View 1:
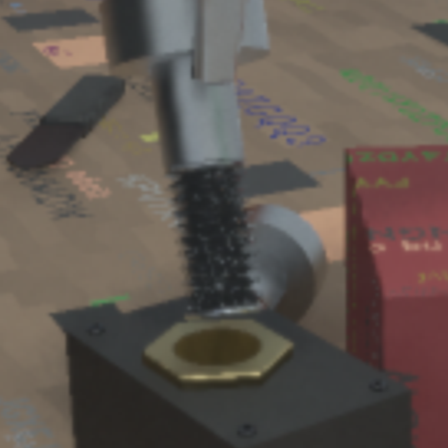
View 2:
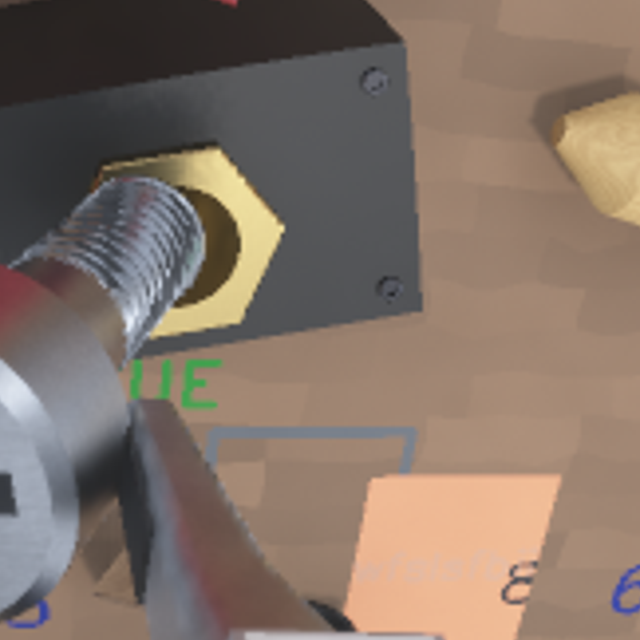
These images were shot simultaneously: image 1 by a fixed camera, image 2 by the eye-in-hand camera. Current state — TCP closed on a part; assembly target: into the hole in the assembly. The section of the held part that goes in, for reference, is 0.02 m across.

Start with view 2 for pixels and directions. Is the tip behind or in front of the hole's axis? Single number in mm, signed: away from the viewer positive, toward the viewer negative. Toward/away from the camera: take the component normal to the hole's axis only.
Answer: -5.7

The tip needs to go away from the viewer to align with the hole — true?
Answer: yes

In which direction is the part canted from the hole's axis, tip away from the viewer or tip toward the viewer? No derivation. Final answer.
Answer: away

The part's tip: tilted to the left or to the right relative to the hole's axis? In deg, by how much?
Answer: right, 23°

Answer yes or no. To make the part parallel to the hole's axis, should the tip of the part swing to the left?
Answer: yes
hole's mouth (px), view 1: [217, 346]
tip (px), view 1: [225, 315]
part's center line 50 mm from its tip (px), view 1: [195, 103]
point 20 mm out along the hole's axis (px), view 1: [214, 267]
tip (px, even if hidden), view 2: [144, 236]
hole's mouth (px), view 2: [174, 248]
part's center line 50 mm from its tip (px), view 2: [8, 376]
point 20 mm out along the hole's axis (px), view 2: [191, 309]
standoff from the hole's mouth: 5.0 mm
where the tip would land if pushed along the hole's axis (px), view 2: [141, 222]
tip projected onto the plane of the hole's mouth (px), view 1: [226, 334]

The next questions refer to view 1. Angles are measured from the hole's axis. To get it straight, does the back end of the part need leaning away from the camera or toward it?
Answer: Toward the camera

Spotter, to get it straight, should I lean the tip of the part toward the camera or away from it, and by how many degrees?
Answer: Away from the camera, 24°
